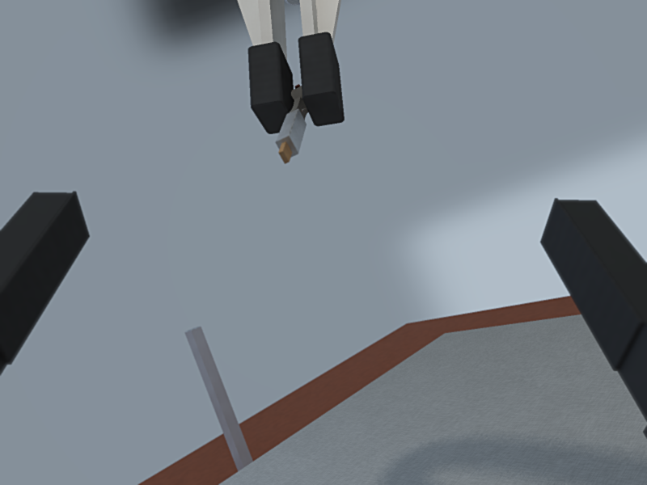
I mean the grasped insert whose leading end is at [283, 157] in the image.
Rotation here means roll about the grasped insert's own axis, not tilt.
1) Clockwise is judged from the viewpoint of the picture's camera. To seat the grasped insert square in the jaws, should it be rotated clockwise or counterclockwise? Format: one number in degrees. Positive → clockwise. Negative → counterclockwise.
+16

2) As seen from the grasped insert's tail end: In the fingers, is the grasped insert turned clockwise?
Yes
